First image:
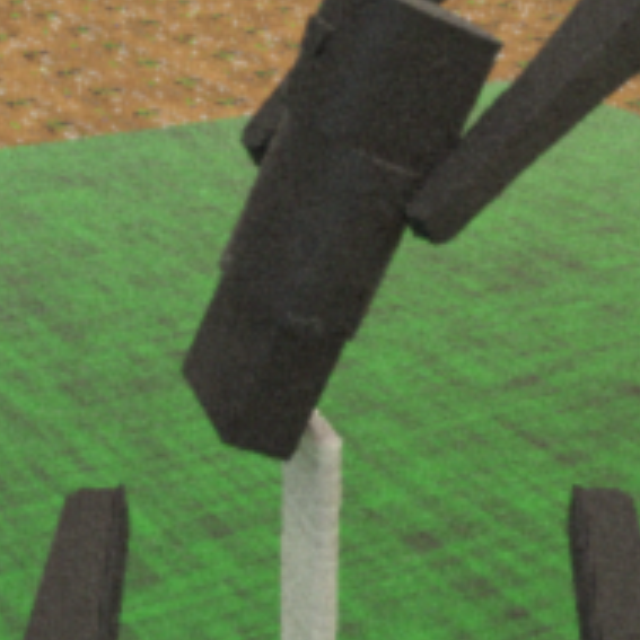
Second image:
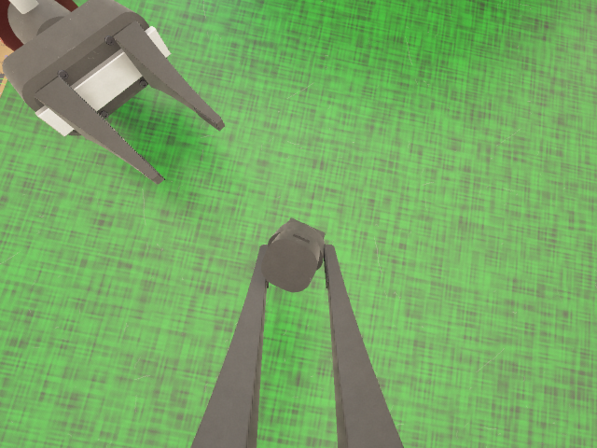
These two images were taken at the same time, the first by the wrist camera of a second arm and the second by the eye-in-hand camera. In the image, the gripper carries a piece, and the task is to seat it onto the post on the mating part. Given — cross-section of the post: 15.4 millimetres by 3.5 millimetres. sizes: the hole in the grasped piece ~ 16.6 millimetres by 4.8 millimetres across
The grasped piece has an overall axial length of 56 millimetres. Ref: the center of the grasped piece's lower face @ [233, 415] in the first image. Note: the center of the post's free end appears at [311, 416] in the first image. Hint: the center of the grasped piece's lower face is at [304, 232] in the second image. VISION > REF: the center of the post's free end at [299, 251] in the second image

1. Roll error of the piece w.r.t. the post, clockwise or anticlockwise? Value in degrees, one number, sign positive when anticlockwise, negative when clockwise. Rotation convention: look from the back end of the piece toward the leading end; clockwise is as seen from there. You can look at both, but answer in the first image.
-1

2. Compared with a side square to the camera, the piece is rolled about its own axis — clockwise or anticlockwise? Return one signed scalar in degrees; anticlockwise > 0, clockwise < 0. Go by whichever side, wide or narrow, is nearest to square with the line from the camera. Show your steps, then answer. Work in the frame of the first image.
Across its leading end, its midline runs from [198, 405] to [266, 424]
Square to the camera, that would run from [197, 399] to [268, 431]
So it's rolled about 25° anticlockwise
Answer: 25

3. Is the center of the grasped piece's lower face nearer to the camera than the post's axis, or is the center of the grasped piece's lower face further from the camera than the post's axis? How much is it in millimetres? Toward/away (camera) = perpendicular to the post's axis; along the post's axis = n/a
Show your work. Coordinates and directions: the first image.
Leading end at [233, 415], post at [311, 416]
Gap along the axis ≈ 2.3 mm
Pushed straight on, it lands at [233, 431]
Its miss has a component of 15.9 px nearer to the camera
Scale that way ≈ 3.37 px/mm
Offset = 15.9 / 3.37 = 4.7 mm
Answer: 4.7 mm nearer

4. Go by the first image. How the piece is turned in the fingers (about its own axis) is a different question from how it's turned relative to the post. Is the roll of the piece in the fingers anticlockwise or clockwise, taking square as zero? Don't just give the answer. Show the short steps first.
Across its leading end, its midline runs from [198, 405] to [266, 424]
Square in the fingers, that would run from [205, 413] to [259, 417]
So it's rolled about 23° clockwise
Answer: Clockwise

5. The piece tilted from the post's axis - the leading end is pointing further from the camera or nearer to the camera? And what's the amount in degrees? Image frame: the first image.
5° nearer

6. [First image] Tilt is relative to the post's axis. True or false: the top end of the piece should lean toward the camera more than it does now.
True
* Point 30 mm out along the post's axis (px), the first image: [316, 195]
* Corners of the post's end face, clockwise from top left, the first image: [288, 396], [301, 394], [336, 436], [322, 438]
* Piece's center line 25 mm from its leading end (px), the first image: [313, 239]
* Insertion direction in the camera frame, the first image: [-0.03, 0.92, 0.40]
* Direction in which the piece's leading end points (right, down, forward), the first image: [-0.41, 0.87, 0.27]
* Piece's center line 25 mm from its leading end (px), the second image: [299, 244]
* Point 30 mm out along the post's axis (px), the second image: [303, 247]
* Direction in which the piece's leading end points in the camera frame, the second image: [0.14, -0.20, 0.97]
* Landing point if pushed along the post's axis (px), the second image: [304, 233]

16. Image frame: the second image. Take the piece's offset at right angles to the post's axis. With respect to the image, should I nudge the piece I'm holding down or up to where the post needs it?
down

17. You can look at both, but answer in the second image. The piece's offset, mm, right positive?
3.1 mm
